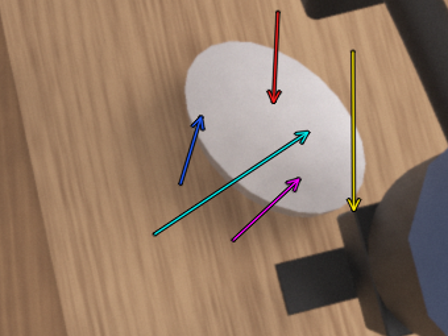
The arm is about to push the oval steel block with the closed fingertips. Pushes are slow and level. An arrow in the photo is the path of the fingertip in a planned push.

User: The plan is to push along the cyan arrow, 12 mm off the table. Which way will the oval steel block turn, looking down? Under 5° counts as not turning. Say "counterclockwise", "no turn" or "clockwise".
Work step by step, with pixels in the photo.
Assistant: The push goes from (154, 234) to (307, 132).
In the photo, it goes mostly right.
The center of mass is at (271, 132).
The push's line passes below the center of mass.
Pushing right, below the center of mass, turns it counterclockwise.
Answer: counterclockwise
